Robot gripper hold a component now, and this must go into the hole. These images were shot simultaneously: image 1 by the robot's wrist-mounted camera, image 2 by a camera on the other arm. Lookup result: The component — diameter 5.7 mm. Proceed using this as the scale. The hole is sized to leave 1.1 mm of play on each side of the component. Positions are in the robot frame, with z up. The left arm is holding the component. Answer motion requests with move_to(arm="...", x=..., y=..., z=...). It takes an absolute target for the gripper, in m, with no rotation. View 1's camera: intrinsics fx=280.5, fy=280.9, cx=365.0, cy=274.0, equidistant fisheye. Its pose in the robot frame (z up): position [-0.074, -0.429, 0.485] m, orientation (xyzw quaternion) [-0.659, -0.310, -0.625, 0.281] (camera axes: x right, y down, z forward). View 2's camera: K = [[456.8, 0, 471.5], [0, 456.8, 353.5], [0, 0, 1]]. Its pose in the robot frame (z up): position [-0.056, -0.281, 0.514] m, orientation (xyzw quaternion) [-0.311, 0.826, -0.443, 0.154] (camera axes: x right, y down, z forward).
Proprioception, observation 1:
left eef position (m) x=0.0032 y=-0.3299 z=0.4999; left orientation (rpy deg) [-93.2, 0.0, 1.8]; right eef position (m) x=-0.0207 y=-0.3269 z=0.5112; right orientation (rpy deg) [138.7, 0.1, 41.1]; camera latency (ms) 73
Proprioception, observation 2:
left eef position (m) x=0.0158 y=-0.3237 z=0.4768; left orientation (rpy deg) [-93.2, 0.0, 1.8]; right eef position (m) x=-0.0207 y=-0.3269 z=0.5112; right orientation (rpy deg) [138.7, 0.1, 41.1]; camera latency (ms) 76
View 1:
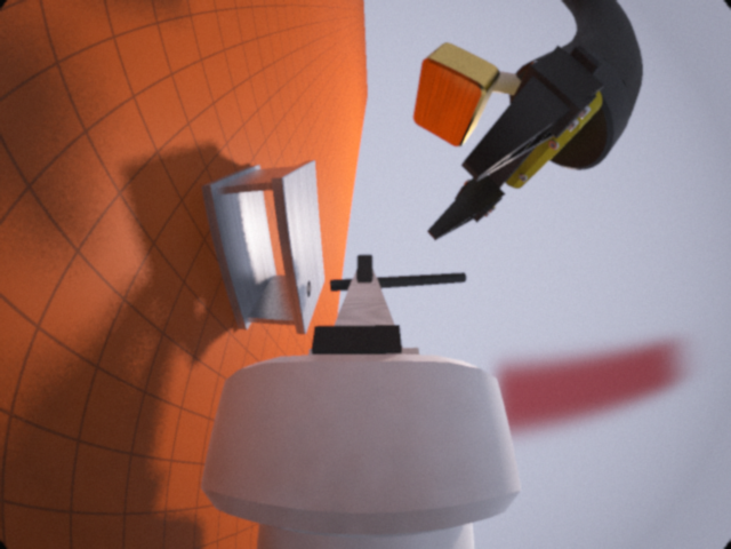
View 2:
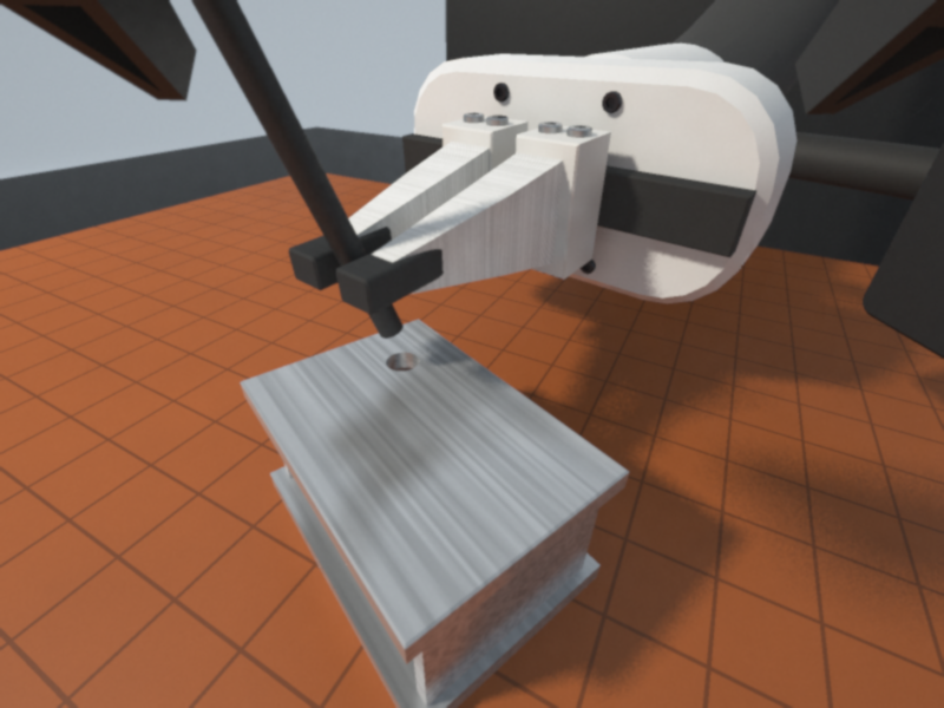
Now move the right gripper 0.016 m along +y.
move_to(arm="right", x=-0.0207, y=-0.3109, z=0.5112)
